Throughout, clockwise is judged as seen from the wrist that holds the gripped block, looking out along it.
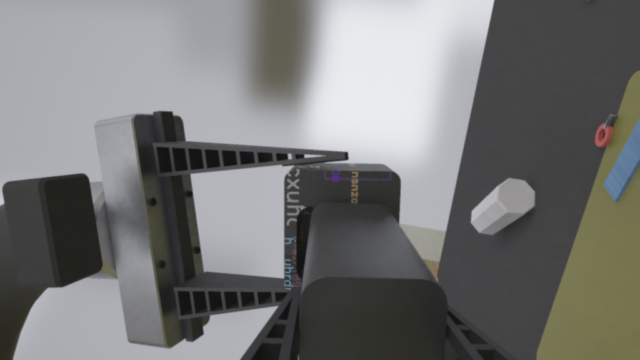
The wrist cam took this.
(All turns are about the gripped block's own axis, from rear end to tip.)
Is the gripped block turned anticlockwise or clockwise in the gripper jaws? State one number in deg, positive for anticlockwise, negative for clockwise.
0.0

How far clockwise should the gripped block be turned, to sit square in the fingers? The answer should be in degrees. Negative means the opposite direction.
0.0
